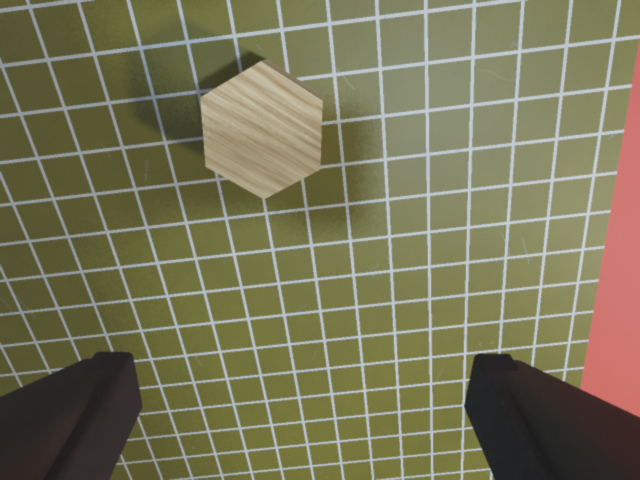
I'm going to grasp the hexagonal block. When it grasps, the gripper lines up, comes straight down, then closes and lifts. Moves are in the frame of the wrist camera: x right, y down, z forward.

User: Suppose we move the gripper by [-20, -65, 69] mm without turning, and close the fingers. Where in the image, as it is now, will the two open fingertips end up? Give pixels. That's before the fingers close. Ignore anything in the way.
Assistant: [162, 128] and [344, 132]

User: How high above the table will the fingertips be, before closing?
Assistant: 11 mm

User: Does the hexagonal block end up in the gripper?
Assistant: Yes.
